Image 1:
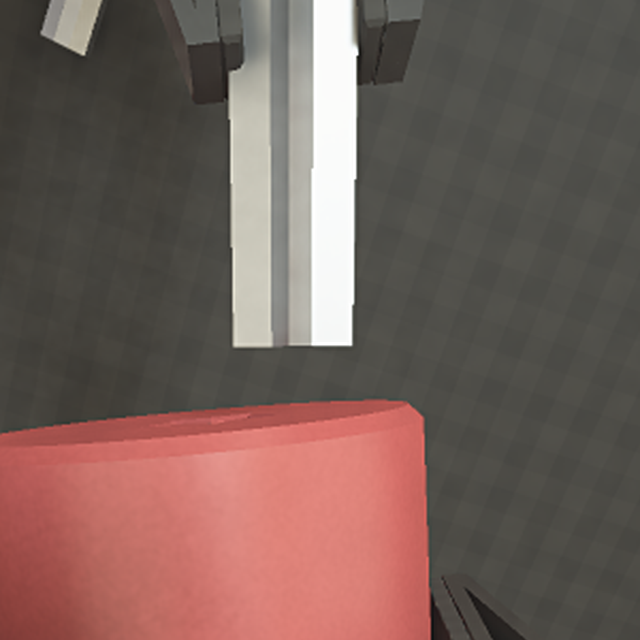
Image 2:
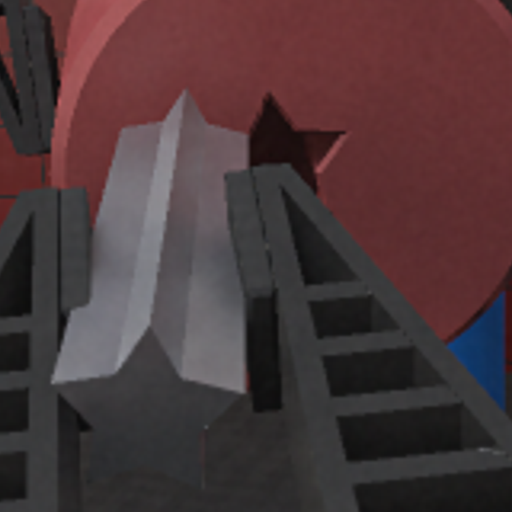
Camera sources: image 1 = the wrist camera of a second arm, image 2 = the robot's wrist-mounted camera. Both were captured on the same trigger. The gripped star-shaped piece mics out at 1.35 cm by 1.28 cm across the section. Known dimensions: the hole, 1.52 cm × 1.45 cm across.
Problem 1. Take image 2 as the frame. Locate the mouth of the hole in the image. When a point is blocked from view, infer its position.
(277,166)
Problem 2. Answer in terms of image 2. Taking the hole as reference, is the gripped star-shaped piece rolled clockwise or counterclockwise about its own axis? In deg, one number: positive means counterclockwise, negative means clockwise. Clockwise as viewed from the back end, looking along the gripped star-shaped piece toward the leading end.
-10
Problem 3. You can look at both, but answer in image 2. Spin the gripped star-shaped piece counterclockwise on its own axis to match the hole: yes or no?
Yes
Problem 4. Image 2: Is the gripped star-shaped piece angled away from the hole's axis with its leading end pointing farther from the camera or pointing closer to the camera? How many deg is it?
1° farther
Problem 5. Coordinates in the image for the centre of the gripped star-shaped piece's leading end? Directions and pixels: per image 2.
(184,150)
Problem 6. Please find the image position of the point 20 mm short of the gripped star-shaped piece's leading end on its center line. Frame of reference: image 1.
(293,154)
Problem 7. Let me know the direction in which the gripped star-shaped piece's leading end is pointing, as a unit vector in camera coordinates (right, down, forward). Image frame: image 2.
[0.02, -0.39, 0.92]
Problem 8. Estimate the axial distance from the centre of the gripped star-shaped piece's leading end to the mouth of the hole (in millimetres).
7.7
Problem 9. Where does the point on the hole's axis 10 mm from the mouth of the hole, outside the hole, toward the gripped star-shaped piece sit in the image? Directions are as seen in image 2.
(285,196)
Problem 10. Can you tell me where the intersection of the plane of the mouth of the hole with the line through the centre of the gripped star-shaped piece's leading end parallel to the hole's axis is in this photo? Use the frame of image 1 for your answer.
(298,414)
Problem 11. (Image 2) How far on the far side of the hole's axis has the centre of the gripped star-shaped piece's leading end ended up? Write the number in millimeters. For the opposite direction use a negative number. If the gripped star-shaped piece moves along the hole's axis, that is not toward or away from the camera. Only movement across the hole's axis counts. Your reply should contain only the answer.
-6.5
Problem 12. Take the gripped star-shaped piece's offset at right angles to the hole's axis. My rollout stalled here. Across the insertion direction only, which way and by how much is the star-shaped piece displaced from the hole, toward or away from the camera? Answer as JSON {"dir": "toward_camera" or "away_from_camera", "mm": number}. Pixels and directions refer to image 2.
{"dir": "toward_camera", "mm": 6.5}
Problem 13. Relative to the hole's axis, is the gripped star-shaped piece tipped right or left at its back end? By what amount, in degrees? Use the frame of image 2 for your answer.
4° left
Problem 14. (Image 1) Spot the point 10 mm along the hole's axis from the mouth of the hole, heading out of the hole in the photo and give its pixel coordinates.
(203,334)
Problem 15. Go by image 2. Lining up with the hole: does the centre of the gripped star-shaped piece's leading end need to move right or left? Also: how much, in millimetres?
9.8 mm right
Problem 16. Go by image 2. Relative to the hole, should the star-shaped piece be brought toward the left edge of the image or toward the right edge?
It should be brought toward the right edge.
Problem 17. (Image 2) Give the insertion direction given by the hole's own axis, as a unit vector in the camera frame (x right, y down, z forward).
[-0.06, -0.39, 0.92]
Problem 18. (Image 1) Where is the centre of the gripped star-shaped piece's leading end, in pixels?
(293,346)
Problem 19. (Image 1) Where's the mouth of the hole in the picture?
(212,419)
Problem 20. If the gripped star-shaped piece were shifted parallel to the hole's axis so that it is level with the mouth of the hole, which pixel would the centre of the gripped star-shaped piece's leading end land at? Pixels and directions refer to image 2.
(181,129)
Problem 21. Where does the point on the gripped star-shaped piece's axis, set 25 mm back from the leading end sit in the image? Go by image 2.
(172,233)
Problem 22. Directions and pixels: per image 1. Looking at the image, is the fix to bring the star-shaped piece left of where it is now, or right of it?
The fix is to bring it left.
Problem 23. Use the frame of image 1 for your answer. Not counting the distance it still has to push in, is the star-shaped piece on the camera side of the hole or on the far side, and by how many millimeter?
On the camera side, 5.3 mm.
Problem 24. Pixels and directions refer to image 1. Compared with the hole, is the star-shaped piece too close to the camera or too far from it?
Too close
